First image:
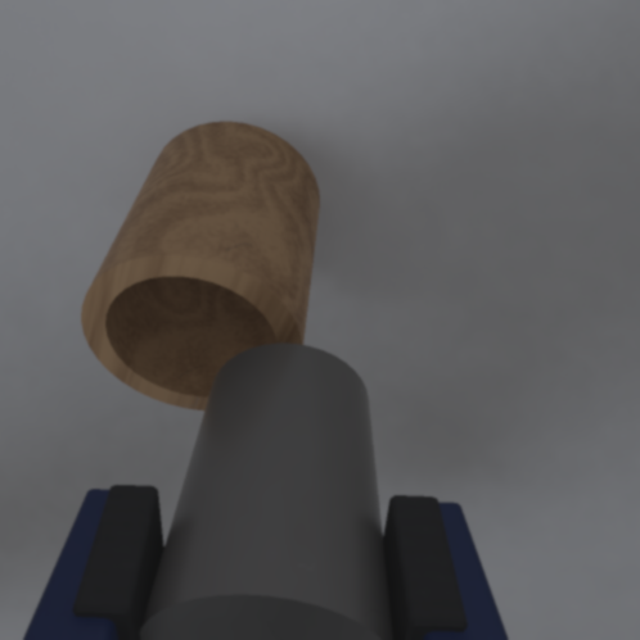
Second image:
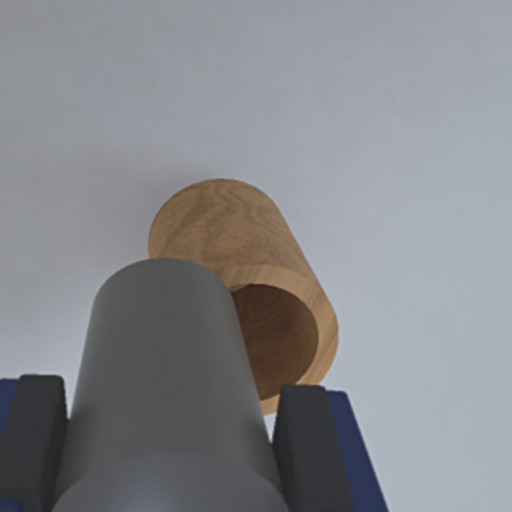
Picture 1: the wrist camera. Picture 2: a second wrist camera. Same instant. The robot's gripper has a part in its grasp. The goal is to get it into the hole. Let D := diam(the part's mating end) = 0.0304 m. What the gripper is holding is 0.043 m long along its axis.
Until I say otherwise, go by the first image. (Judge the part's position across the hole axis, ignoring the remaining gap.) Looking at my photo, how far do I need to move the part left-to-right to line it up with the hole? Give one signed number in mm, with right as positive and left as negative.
-19.5 mm
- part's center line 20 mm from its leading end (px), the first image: x=280, y=499
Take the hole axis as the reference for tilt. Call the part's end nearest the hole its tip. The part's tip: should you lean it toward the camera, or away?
toward
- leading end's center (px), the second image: x=163, y=317
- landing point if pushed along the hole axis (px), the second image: x=162, y=307
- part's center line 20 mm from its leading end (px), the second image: x=165, y=397
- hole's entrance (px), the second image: x=247, y=346
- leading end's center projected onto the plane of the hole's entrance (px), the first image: x=291, y=388
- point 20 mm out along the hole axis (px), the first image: x=161, y=438
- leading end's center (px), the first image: x=289, y=402
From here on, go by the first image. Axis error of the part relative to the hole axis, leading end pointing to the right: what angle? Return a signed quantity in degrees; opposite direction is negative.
-1
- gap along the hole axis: 3.1 mm
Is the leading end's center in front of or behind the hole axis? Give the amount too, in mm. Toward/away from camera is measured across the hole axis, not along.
7.1 mm behind
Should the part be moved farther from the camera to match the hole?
No
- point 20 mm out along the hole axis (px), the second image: x=267, y=418
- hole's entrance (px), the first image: x=191, y=341
